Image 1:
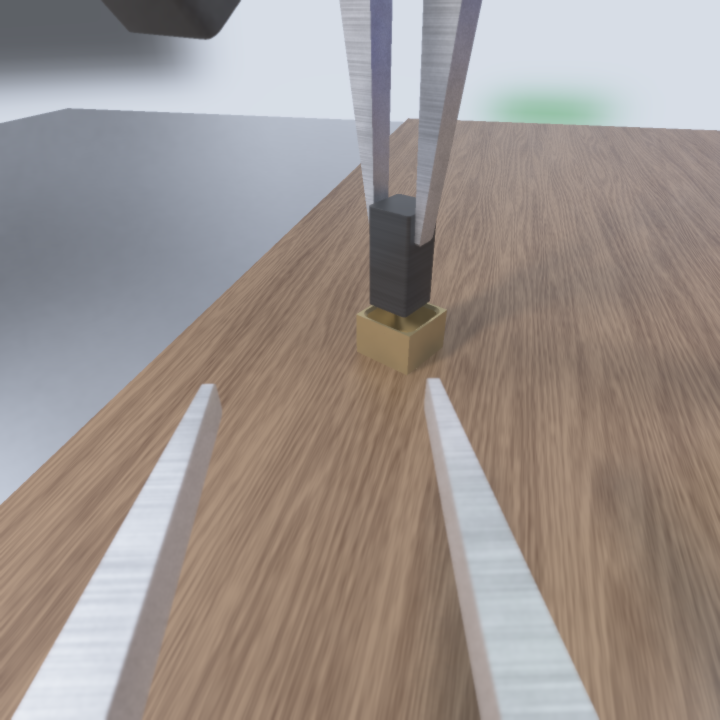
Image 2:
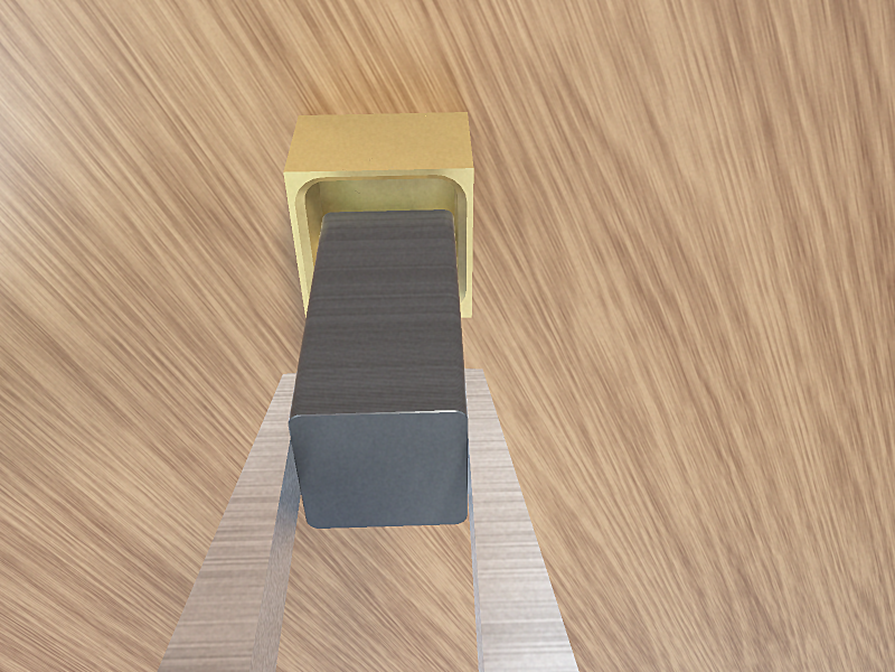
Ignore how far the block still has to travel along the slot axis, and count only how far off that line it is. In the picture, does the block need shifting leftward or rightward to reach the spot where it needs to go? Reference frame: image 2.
It needs shifting leftward.

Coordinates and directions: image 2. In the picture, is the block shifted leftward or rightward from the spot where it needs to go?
It's shifted rightward.
